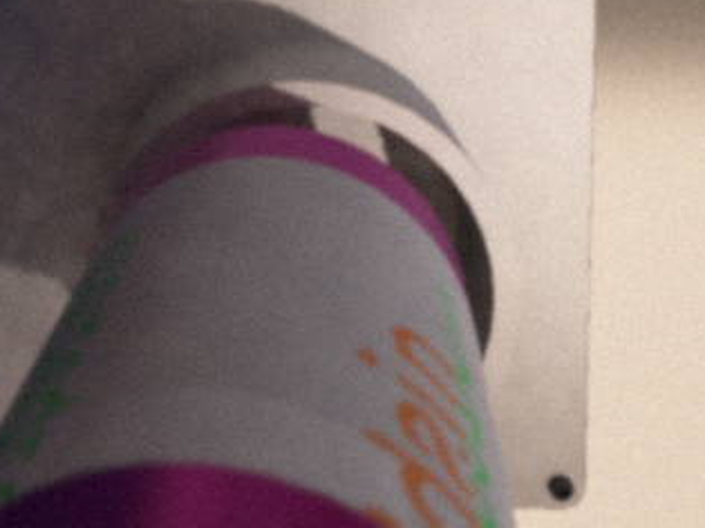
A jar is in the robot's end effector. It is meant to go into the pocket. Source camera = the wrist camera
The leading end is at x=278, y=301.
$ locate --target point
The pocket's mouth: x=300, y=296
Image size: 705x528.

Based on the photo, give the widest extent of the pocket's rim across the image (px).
386

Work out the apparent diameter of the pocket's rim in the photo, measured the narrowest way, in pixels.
374

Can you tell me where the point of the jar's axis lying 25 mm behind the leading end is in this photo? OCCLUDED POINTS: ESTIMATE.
x=266, y=383

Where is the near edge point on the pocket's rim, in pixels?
x=286, y=106

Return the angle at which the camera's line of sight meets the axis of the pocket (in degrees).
25

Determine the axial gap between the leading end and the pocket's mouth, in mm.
10.1

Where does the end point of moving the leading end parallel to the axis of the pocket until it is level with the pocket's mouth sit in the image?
x=277, y=275

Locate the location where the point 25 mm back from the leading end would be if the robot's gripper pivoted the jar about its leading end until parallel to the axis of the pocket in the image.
x=283, y=379

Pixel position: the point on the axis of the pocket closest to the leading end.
x=303, y=322

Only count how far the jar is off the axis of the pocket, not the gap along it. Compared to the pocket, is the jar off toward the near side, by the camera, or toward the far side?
Toward the near side, 4.0 mm.

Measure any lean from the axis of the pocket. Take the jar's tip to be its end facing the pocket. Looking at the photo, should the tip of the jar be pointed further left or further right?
It should be pointed further left.

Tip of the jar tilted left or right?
Right

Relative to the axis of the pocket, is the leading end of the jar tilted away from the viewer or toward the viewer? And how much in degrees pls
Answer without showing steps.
1 degree toward

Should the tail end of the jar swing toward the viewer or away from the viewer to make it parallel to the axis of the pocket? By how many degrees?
1 degree toward

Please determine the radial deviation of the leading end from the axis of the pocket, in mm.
5.5

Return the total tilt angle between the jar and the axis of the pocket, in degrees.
6
